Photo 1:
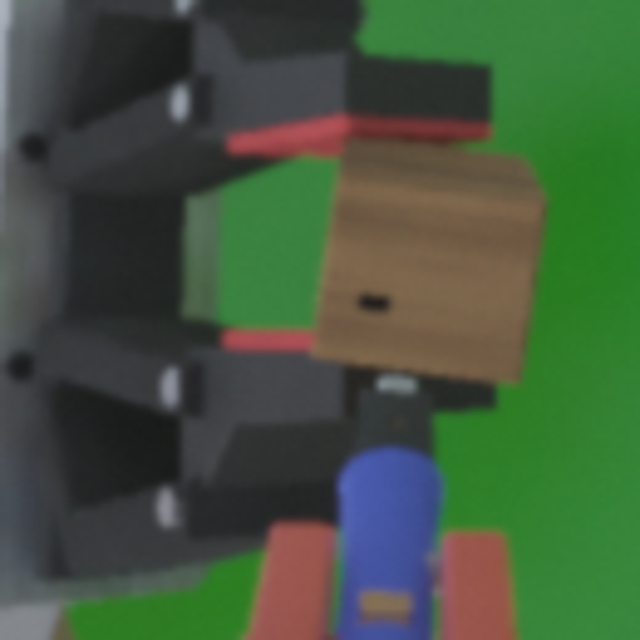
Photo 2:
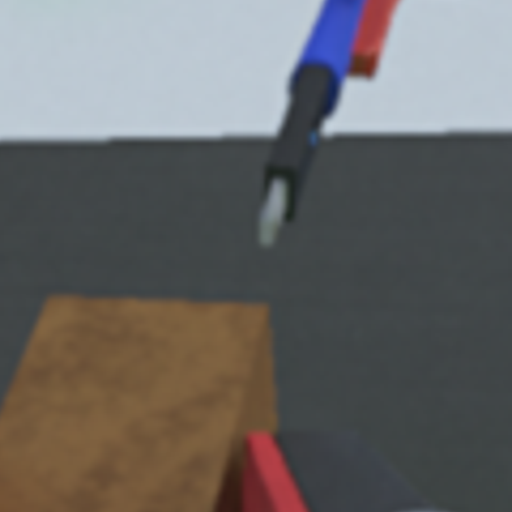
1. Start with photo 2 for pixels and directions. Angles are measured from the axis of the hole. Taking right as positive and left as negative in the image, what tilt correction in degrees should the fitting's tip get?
2°
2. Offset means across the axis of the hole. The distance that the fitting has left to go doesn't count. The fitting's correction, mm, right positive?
-3 mm
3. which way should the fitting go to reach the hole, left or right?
left
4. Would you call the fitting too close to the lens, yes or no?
No
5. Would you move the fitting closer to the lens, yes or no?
Yes
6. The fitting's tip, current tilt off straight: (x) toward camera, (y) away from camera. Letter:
y
